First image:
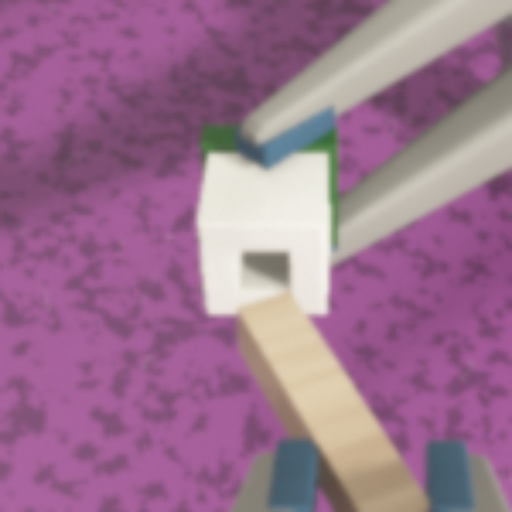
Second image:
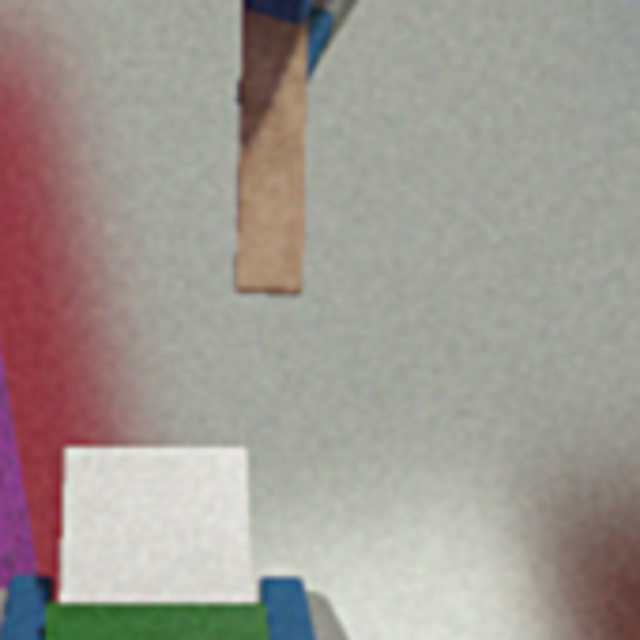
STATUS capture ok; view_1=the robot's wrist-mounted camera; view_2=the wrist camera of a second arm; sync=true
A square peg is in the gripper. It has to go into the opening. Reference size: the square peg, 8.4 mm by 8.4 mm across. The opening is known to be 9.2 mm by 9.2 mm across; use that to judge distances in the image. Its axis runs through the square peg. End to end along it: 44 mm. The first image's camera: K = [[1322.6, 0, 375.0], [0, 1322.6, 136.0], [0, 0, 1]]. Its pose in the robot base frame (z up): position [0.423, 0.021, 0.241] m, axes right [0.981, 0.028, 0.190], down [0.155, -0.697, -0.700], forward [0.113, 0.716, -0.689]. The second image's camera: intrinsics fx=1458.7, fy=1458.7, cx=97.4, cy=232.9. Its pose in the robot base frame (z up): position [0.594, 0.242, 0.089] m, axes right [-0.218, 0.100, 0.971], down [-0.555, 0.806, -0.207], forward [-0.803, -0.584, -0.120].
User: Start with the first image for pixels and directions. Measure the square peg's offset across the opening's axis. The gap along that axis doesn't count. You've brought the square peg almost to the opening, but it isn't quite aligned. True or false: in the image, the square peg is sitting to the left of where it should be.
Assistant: False
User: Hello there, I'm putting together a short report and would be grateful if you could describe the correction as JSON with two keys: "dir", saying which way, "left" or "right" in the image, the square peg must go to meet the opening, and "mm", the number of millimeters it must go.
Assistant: {"dir": "left", "mm": 1.0}
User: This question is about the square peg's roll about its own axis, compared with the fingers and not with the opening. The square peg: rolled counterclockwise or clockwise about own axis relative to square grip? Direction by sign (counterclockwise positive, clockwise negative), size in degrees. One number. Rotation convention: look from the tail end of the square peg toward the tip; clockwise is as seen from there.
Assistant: -1
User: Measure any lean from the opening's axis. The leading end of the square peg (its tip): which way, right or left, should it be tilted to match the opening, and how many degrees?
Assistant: Right, 26°
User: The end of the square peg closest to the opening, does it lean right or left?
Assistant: It leans left.
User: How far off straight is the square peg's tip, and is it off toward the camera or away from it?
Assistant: 5°, away from the camera
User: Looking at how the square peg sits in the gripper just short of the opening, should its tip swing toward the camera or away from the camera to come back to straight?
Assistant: Its tip should swing 5° toward the camera.
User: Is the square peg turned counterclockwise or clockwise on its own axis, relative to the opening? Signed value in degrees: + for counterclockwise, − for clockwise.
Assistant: -1
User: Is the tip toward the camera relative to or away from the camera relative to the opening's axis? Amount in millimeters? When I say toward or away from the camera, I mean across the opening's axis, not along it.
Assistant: Toward, 14.9 mm
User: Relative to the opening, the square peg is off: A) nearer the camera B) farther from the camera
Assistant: A
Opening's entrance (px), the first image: (263, 271)
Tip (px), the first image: (264, 320)
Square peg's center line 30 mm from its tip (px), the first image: (353, 464)
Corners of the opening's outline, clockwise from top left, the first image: (234, 251), (289, 251), (291, 291), (237, 291)
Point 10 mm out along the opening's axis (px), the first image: (258, 314)
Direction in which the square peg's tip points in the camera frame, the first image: [-0.45, -0.52, 0.73]
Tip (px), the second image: (268, 291)
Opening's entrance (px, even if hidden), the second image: (155, 484)
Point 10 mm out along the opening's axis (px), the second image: (155, 410)
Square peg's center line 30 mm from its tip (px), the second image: (272, 66)
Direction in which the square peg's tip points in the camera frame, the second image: [-0.03, 0.99, -0.13]
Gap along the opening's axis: 25.9 mm
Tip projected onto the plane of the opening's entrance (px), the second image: (278, 474)
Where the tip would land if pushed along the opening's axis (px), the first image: (275, 205)
